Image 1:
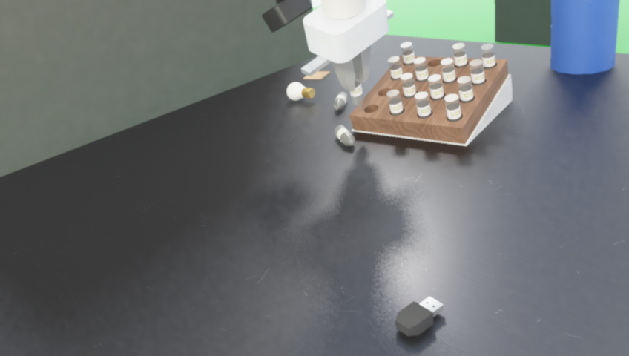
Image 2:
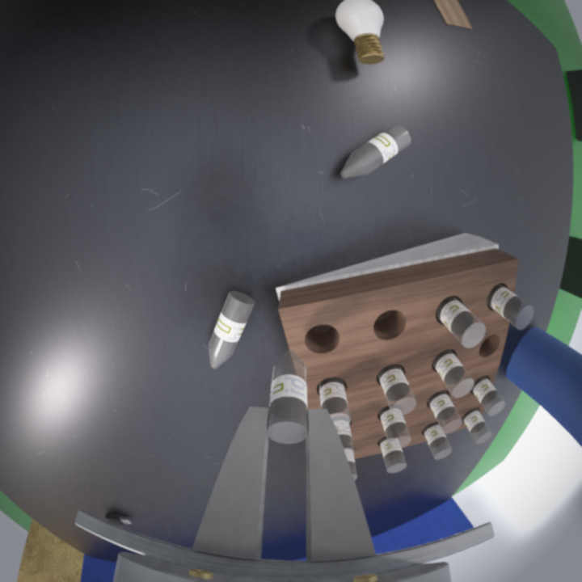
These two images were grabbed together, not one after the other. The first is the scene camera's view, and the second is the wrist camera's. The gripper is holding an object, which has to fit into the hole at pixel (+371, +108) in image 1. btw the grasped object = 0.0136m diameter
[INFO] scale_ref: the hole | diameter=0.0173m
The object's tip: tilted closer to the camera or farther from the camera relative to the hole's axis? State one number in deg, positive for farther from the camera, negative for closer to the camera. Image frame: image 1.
2
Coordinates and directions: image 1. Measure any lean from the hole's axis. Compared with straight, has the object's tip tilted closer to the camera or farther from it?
Farther from the camera.
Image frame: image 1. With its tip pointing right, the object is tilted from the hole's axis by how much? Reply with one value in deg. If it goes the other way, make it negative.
-1
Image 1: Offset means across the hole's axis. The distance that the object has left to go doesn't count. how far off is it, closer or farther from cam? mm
closer, 10 mm
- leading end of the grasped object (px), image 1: (360, 109)
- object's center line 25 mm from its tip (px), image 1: (355, 90)
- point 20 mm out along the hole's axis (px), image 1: (367, 94)
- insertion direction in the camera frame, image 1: [0.29, 0.75, 0.60]
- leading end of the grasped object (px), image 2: (290, 352)
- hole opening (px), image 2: (322, 339)
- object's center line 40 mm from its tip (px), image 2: (287, 424)
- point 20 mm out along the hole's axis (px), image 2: (326, 365)
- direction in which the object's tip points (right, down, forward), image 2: [0.01, -0.42, 0.91]
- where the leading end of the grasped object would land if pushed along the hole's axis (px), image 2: (290, 340)
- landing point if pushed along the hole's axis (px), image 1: (362, 116)
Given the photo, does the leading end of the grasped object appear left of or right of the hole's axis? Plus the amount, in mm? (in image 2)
left, 15 mm
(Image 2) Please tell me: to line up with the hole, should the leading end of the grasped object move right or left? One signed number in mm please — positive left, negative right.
-15
